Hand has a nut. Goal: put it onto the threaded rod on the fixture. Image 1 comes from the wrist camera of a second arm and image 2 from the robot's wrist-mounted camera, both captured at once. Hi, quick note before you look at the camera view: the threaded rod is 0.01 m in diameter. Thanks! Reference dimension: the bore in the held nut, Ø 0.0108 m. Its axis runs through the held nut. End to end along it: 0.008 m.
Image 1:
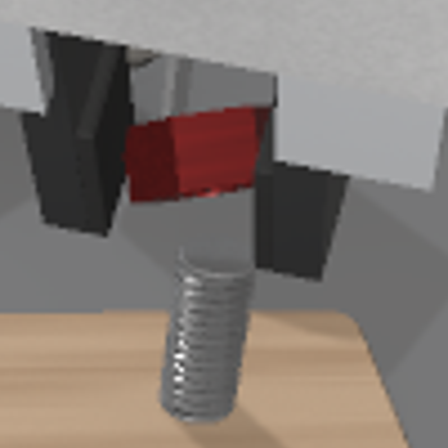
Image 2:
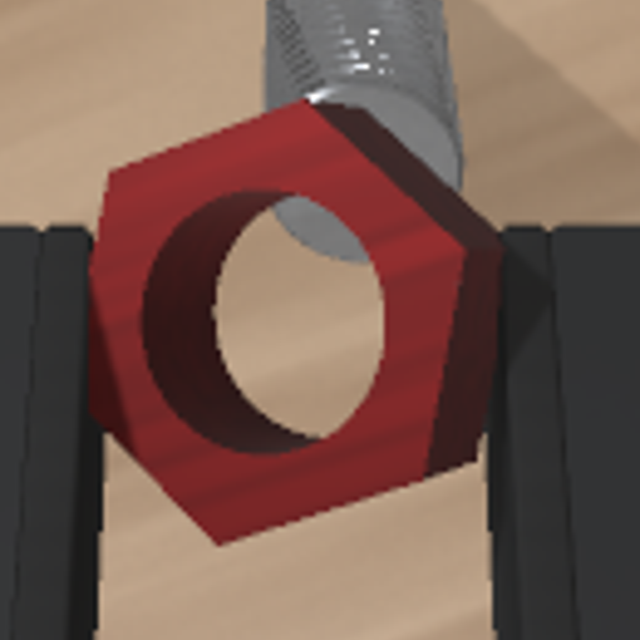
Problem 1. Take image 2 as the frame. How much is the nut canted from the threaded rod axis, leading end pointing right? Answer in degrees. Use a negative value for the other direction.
18
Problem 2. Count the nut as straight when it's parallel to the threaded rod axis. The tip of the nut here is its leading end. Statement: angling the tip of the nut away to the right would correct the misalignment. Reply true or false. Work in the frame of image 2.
false
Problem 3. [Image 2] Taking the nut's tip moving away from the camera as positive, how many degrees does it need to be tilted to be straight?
-28°
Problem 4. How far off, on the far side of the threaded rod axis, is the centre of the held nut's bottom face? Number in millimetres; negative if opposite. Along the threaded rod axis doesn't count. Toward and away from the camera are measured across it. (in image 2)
2.3
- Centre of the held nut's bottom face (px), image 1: (208, 193)
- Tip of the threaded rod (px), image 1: (218, 254)
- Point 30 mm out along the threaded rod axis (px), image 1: (254, 9)
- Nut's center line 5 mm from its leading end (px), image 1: (203, 149)
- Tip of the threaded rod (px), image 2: (363, 175)
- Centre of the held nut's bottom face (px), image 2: (327, 313)
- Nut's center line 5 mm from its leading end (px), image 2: (289, 317)
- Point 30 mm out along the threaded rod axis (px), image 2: (386, 557)
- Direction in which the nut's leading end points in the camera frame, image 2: [0.34, 0.16, 0.93]
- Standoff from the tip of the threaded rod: 8.7 mm
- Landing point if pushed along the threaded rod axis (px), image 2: (324, 220)
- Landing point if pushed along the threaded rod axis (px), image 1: (199, 260)
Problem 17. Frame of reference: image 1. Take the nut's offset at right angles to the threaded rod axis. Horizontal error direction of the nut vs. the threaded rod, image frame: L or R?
L
